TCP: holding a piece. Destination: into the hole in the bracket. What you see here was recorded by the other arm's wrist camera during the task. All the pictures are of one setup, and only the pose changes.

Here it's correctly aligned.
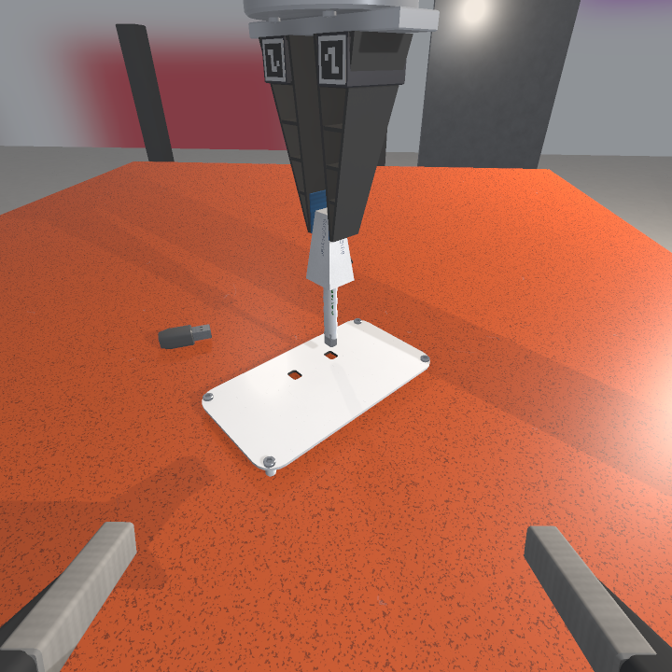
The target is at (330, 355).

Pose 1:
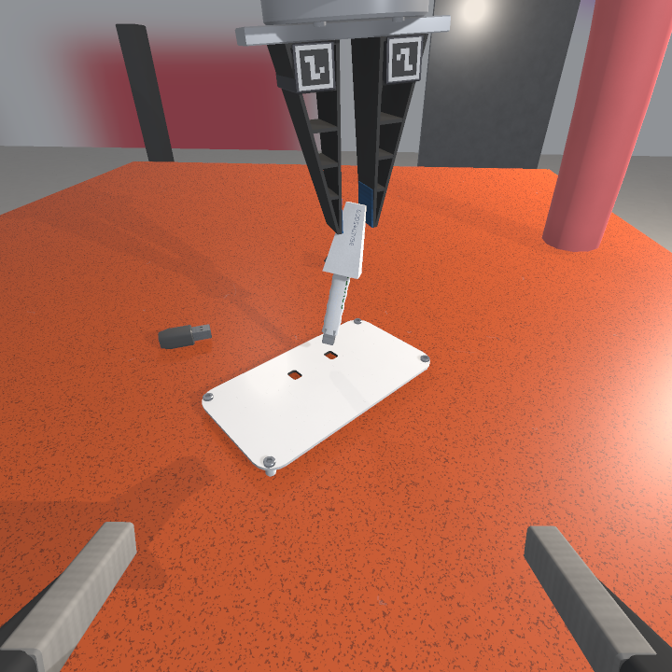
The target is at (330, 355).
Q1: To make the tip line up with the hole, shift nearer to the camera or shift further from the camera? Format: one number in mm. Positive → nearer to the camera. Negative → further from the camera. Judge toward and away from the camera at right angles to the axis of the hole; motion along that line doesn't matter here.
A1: -3

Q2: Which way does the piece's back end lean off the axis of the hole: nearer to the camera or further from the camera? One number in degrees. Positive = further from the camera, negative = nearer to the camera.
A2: 13

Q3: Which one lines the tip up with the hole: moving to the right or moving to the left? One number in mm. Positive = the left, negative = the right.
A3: -2

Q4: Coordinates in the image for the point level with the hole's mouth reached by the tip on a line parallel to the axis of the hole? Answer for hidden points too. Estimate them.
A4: (328, 358)

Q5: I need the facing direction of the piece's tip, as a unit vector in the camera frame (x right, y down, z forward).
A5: [-0.20, 0.92, 0.34]

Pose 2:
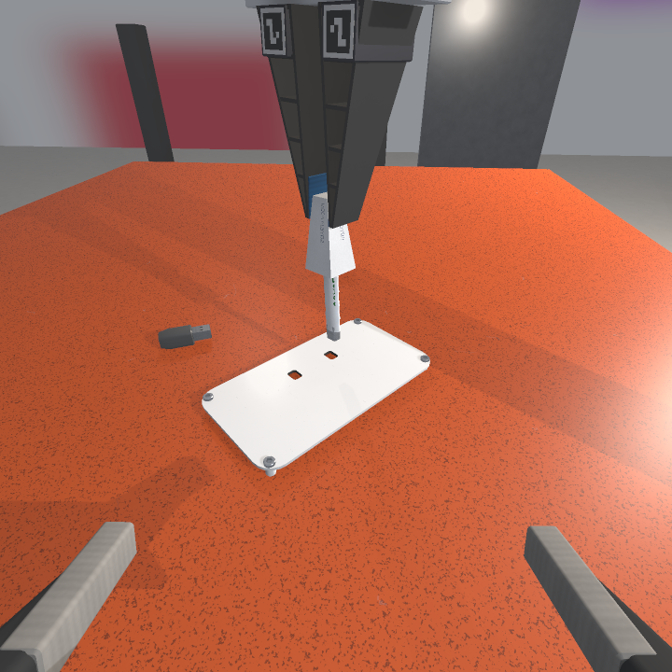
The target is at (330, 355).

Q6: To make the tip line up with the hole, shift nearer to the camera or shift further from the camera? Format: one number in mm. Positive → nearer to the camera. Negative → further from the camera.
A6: -7

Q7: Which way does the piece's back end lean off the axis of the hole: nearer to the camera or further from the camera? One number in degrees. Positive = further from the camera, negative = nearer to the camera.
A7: 2

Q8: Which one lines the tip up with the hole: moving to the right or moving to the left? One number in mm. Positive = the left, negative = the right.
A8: 2

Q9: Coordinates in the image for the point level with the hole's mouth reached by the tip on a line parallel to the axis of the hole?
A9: (333, 361)

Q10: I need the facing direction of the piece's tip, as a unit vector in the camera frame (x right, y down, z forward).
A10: [0.04, 0.85, 0.53]

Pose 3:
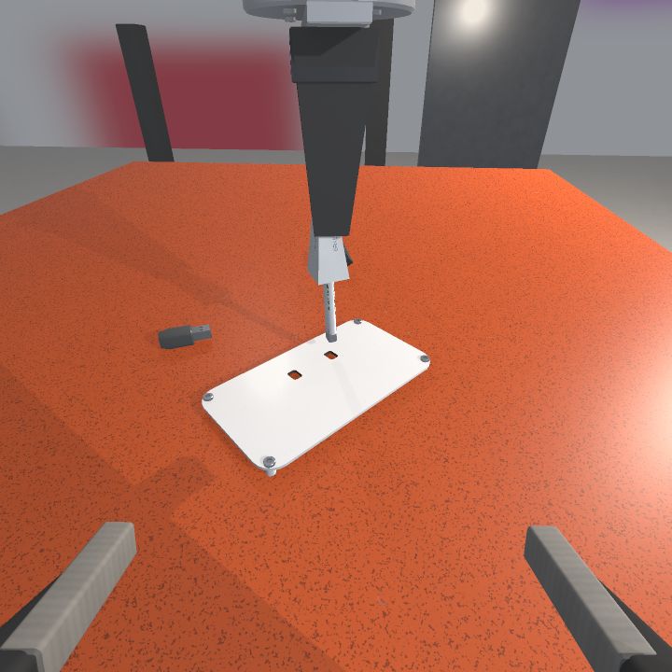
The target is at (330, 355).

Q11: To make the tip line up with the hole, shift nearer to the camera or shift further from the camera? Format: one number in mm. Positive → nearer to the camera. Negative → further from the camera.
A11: 3

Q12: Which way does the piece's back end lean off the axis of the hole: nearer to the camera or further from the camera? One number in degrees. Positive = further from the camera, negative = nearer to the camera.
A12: 0

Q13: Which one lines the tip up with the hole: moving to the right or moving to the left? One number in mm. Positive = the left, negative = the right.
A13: 0

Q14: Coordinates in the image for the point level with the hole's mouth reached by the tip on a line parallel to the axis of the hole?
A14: (331, 351)

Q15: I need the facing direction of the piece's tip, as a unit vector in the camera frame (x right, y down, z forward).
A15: [0.04, 0.83, 0.56]

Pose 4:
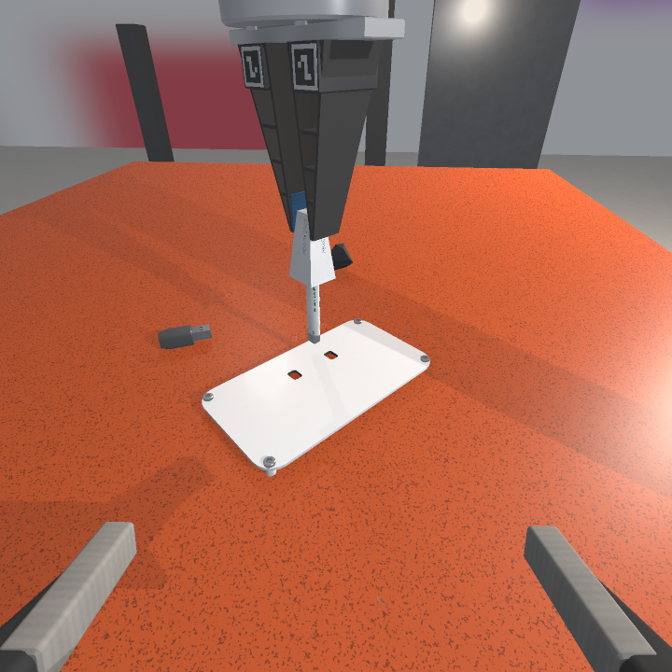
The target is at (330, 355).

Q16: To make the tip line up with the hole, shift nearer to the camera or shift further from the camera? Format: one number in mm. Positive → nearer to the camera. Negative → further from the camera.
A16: 7

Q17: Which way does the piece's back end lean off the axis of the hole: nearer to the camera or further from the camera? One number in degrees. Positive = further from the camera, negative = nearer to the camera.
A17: 0

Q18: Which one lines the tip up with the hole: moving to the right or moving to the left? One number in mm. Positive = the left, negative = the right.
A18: -11

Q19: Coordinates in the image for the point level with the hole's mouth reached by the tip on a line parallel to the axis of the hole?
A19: (314, 348)

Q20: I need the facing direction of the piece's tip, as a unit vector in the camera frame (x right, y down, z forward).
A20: [-0.01, 0.83, 0.56]

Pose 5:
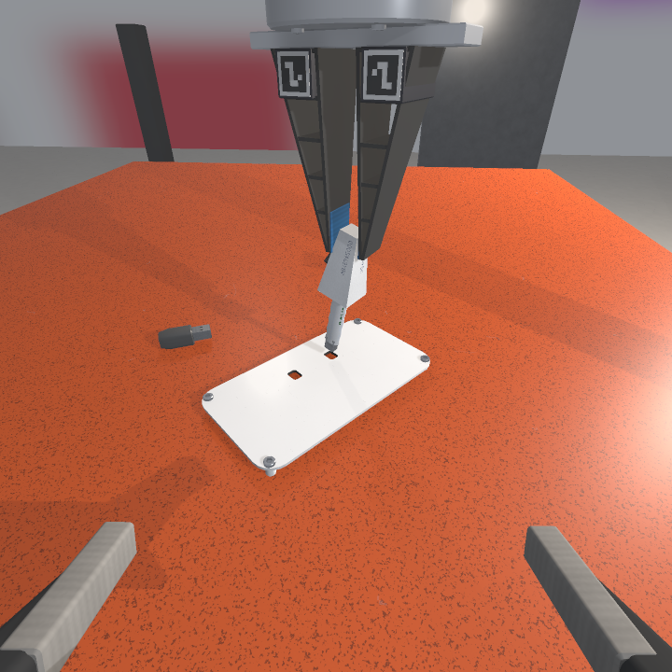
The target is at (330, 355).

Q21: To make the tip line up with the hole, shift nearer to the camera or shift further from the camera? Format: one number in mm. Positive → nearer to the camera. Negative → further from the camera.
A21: 0

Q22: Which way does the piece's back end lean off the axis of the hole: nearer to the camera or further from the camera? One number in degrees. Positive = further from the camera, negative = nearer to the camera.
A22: -10

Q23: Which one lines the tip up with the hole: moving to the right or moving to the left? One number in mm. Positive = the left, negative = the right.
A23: 0

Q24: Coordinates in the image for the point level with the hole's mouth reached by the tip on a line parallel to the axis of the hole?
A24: (330, 355)

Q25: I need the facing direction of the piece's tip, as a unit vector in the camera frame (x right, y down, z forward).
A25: [-0.15, 0.71, 0.69]

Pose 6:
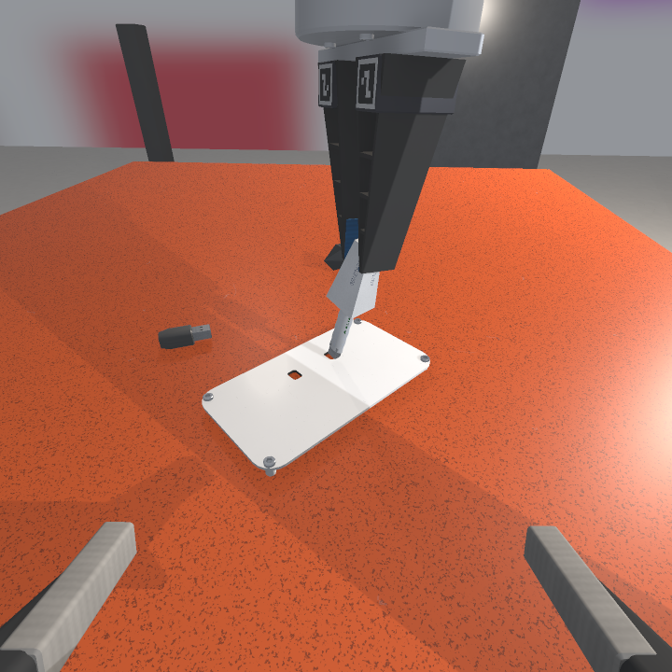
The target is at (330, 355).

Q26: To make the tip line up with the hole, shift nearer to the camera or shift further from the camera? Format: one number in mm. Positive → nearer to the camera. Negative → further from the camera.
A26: -4

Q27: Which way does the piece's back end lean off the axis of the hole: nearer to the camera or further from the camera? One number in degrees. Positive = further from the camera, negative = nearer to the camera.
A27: -12

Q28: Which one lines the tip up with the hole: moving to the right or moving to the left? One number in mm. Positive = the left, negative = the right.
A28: 2

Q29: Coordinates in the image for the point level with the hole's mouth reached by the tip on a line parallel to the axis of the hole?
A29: (334, 358)

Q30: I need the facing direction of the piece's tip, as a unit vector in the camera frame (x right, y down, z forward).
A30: [-0.21, 0.67, 0.71]

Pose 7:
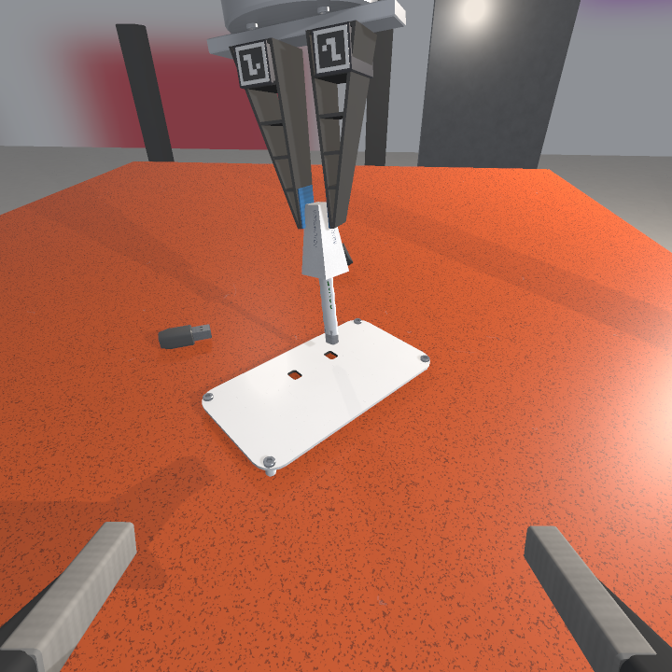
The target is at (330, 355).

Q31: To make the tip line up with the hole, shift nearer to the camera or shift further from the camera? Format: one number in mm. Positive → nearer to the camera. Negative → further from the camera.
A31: -1

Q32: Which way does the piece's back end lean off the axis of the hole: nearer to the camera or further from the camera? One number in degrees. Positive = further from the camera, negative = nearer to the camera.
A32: 9

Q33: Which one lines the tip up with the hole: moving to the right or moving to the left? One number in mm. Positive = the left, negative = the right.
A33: 1

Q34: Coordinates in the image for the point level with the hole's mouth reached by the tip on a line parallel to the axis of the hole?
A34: (332, 355)

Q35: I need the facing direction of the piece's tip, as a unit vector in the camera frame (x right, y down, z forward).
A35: [0.09, 0.90, 0.42]
